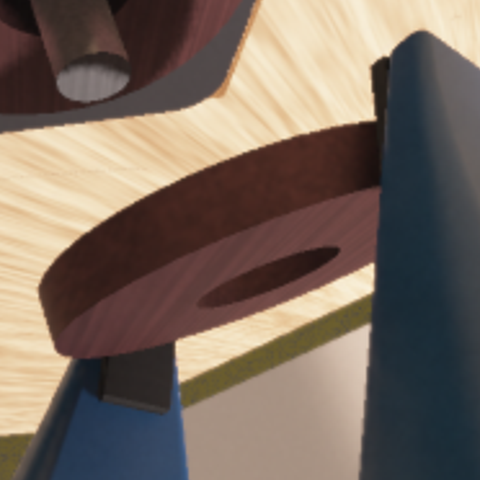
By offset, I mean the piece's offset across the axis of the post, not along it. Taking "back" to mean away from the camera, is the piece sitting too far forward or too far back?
too far back
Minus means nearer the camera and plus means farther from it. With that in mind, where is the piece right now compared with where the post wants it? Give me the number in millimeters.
+13.1 mm
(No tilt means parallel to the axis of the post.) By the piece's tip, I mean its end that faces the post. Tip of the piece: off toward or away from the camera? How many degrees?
Toward, 6°
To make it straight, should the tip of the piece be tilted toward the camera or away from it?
The tip should be tilted 6° away from the camera.
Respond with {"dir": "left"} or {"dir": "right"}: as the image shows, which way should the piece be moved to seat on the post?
{"dir": "left"}
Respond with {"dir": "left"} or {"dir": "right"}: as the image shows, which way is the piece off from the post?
{"dir": "right"}
